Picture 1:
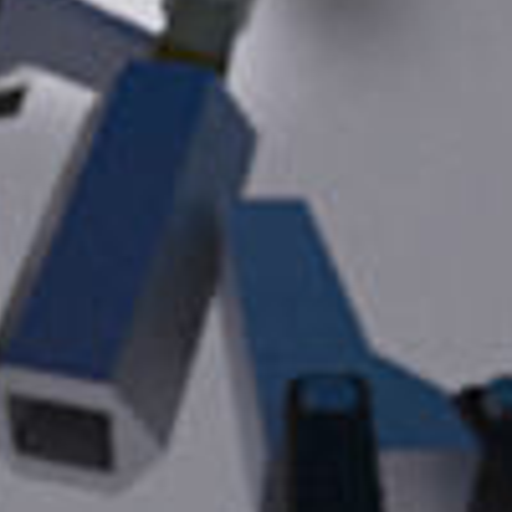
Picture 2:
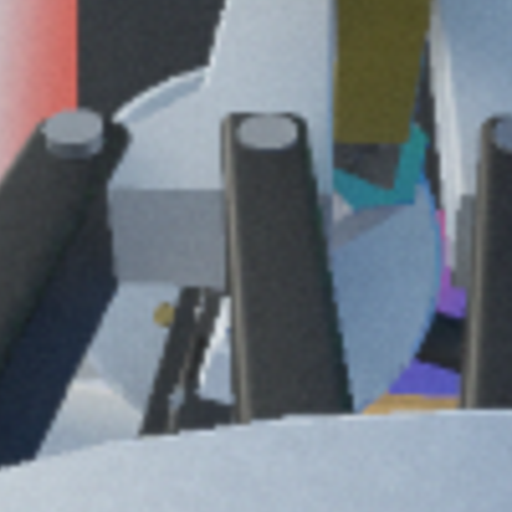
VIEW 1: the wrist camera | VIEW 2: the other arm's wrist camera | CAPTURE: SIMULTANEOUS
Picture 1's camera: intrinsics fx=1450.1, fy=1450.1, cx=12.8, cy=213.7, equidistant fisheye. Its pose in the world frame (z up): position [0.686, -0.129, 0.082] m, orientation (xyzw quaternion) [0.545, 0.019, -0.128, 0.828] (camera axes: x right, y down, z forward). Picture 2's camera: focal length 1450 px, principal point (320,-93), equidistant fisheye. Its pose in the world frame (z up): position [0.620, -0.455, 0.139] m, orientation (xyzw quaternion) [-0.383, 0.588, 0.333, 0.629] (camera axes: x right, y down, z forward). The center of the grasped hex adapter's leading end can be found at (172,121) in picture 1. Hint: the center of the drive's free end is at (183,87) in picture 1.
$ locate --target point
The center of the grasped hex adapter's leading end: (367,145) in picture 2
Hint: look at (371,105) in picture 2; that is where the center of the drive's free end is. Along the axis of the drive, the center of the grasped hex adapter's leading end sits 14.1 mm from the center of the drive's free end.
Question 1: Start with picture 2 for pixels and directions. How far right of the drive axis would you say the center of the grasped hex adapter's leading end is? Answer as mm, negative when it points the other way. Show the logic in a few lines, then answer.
Leading end at (367,145), drive at (371,105)
Gap along the axis ≈ 14.1 mm
Pushed straight on, it lands at (370,105)
Its miss has a component of 0.8 px left
Scale that way ≈ 8.33 px/mm
Offset = 0.8 / 8.33 = 0.1 mm
Answer: -0.1
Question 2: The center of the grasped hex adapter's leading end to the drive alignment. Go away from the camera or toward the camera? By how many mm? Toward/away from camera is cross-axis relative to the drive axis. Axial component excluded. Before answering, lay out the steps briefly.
Picture 2: leading end at (367,145), drive at (371,105)
Picture 1: leading end at (172,121), drive at (183,87)
Let g be the gap along the axis, d the offset away from picture 2's camera, and s the offset to the right in picture 2
s ≈ -0.1 mm
In picture 2 it looks 5.2 mm out along the axis: 0.37 g - 0.93 d = 5.2
In picture 1 it looks 0.0 mm across the axis (right is positive): 1.0 d - 0.06 s = 0.0
Solving: g = 14.0 mm, d = 0.0 mm
Answer: 0.0 mm
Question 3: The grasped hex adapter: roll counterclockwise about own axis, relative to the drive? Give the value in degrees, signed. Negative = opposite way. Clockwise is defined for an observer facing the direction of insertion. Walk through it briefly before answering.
Across its leading end, its midline runs from (309,119) to (422,169)
Matched to the drive, that would run from (307,134) to (423,155)
So it's rolled about 14° counterclockwise
Answer: 14
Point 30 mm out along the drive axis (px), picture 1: (160,166)
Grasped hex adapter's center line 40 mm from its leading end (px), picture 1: (70,408)
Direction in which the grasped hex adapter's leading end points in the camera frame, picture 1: [0.31, -0.69, 0.65]
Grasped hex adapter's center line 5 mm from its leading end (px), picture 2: (349,157)
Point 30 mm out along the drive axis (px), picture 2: (364,183)
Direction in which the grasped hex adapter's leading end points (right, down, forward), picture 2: [0.44, -0.46, -0.77]
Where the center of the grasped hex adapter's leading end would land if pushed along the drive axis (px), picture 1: (182,87)
